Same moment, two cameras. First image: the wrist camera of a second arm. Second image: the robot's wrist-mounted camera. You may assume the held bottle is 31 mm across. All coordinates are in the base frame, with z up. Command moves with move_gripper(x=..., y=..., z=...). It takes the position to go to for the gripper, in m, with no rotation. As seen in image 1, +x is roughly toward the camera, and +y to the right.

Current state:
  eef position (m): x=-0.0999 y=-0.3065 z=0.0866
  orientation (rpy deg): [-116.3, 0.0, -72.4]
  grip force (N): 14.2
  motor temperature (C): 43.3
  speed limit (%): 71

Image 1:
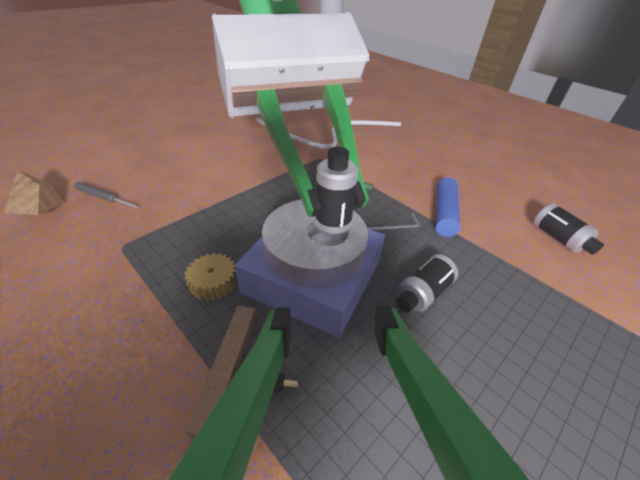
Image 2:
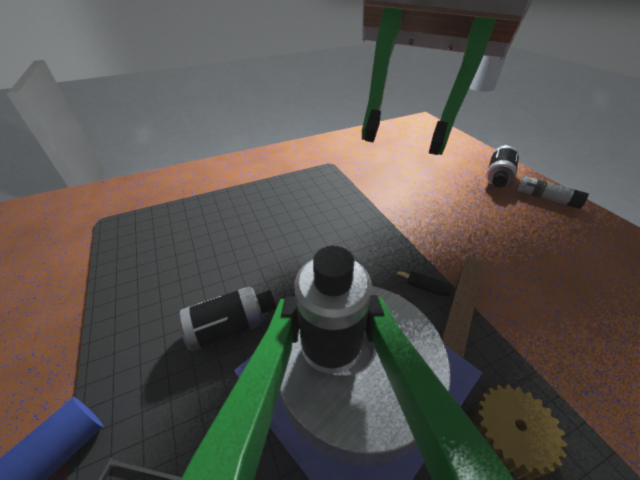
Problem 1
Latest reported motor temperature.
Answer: 43.3 C
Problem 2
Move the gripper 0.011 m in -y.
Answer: move_gripper(x=-0.0999, y=-0.3175, z=0.0866)
